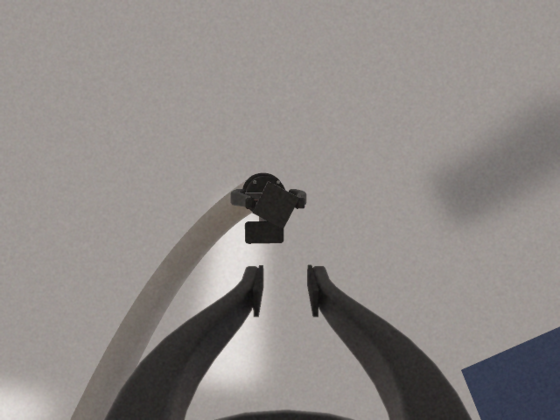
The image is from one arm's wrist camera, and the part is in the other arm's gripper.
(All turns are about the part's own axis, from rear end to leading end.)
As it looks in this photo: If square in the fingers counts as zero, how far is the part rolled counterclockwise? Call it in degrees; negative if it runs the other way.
-27
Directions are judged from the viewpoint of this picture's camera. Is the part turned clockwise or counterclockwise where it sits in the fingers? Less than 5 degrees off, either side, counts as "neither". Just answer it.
clockwise
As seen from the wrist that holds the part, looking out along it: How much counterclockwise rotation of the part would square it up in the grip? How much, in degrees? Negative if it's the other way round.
-27
